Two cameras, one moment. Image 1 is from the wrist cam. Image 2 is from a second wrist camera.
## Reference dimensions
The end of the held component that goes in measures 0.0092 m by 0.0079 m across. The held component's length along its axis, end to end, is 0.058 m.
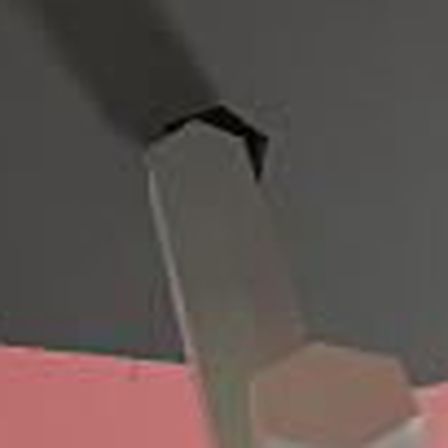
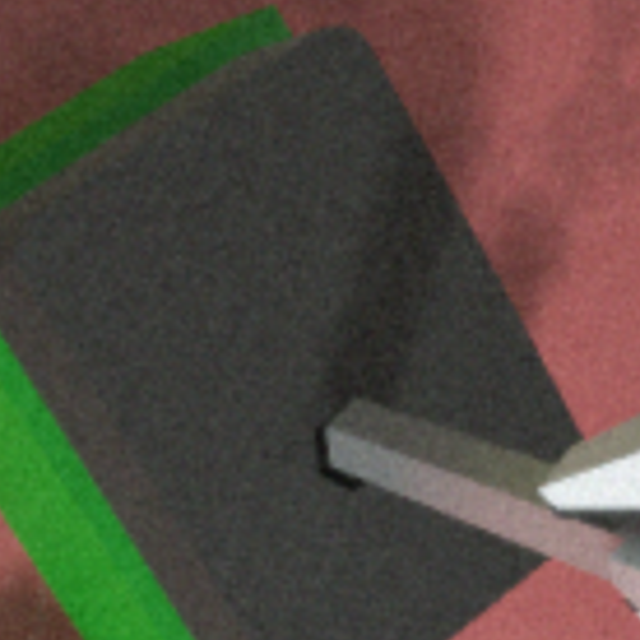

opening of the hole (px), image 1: [213, 157]
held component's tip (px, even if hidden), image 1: [195, 164]
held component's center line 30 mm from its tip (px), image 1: [258, 391]
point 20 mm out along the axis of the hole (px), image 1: [214, 289]
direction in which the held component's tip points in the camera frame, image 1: [-0.20, -0.48, 0.85]
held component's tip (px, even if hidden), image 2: [356, 436]
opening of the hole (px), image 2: [351, 448]
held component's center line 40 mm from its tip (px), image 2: [580, 520]
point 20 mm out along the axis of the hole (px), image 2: [441, 462]
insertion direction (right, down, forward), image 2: [-0.34, -0.09, 0.94]
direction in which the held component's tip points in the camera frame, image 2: [-0.41, -0.22, 0.89]
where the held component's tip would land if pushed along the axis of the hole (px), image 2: [347, 434]
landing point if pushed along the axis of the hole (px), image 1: [195, 150]

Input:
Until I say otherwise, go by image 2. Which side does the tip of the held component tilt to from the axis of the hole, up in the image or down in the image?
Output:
up

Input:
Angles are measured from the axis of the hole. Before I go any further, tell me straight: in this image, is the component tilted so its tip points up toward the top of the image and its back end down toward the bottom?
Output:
Yes

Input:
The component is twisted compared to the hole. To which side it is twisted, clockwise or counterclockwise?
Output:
Counterclockwise

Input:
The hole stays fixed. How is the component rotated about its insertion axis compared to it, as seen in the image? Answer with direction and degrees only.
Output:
counterclockwise 10 degrees

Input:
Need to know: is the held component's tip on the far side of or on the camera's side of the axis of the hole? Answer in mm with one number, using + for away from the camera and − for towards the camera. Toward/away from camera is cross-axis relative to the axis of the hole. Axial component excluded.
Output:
-0.7

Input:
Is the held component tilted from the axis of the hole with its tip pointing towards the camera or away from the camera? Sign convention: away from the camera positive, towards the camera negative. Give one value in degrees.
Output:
-5

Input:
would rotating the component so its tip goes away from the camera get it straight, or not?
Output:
yes
